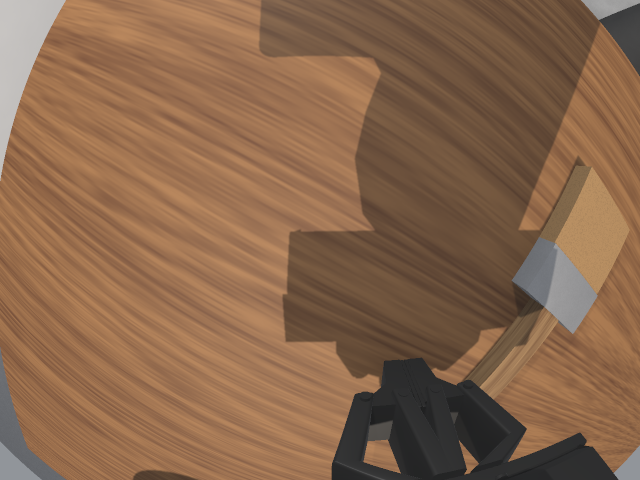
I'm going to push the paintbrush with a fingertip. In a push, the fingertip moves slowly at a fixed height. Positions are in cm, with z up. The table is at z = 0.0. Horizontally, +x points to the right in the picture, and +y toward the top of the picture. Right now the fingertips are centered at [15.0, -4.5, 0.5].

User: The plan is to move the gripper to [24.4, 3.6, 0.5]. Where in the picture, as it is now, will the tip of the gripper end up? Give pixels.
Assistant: [579, 216]

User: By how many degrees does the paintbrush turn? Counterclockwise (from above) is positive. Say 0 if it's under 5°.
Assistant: -36

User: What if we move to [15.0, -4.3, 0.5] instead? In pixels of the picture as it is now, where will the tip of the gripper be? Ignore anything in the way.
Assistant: [401, 374]

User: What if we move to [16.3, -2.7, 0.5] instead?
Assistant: [432, 345]
